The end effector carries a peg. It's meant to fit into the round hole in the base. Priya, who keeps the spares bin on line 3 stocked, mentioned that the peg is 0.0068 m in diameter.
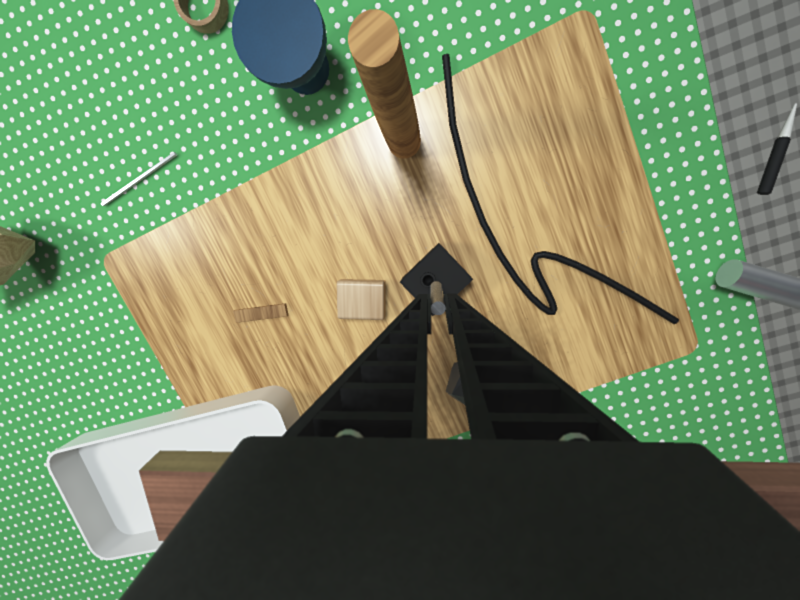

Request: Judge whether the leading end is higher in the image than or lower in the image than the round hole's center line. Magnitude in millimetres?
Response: Higher, 2 mm

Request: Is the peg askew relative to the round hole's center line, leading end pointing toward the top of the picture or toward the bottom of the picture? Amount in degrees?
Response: Up, 5°

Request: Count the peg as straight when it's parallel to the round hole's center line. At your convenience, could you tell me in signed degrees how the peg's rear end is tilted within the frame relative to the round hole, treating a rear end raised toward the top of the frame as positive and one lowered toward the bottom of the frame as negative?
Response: -5°
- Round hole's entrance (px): [428, 280]
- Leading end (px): [436, 287]
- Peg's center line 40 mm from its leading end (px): [438, 307]
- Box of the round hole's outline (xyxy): [422, 274, 433, 285]
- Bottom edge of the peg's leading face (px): [436, 292]
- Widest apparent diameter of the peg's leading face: 12 px
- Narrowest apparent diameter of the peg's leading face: 11 px
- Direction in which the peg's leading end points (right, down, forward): [0.07, -0.28, 0.96]

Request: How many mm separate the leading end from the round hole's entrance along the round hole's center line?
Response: Hard to tell when looking along the axis: roughly 24 to 49 mm. A side view would help.
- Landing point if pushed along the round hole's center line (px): [435, 277]
